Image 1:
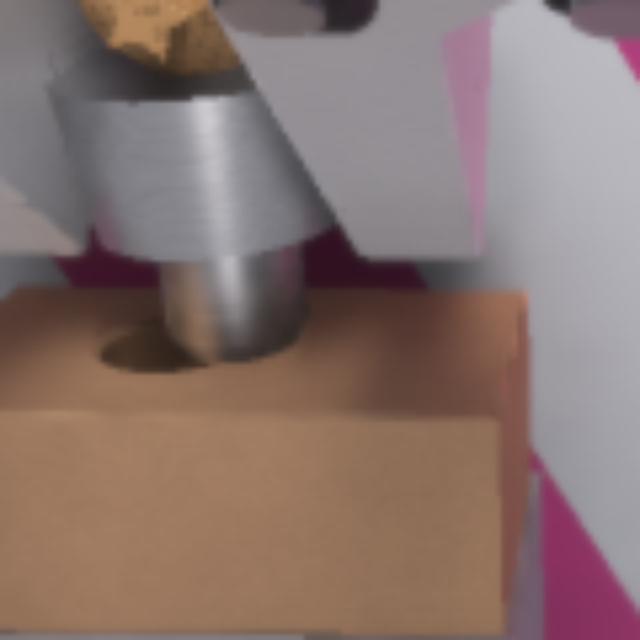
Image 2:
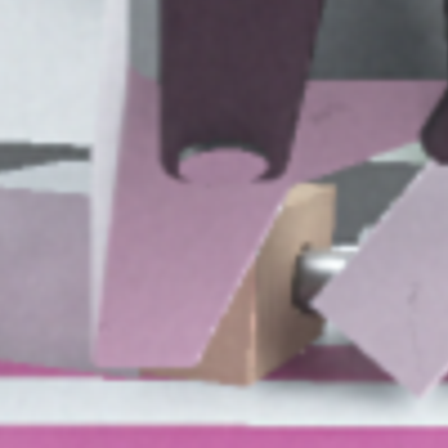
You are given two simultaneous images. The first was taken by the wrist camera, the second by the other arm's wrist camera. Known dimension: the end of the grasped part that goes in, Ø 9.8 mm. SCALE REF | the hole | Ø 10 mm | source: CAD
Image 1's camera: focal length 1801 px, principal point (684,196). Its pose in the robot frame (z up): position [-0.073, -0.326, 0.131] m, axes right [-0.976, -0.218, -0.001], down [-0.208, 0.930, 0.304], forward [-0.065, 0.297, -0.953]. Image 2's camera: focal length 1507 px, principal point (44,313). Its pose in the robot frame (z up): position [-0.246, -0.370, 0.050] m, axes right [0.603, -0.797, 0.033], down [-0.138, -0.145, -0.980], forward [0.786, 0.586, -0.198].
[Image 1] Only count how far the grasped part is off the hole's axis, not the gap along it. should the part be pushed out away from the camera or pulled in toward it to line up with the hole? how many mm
pushed out away from the camera, 2 mm
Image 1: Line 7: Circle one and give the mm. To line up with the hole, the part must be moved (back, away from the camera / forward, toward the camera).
Back, away from the camera, 2 mm
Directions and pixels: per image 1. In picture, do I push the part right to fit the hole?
No
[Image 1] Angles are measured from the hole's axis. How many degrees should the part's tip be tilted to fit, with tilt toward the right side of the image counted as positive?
-3°
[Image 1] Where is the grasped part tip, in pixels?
(241,340)
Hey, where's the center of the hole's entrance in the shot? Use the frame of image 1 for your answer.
(173,342)
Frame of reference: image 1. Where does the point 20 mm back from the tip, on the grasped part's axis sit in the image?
(204,66)
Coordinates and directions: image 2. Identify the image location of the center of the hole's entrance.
(304,278)
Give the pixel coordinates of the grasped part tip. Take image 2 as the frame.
(297,280)
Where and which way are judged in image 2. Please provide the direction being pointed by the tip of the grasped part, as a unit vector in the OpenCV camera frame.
[-0.93, -0.09, 0.36]
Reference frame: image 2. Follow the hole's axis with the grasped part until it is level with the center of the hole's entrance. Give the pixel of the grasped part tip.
(295,280)
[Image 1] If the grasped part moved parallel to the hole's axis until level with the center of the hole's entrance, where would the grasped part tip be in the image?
(241,345)
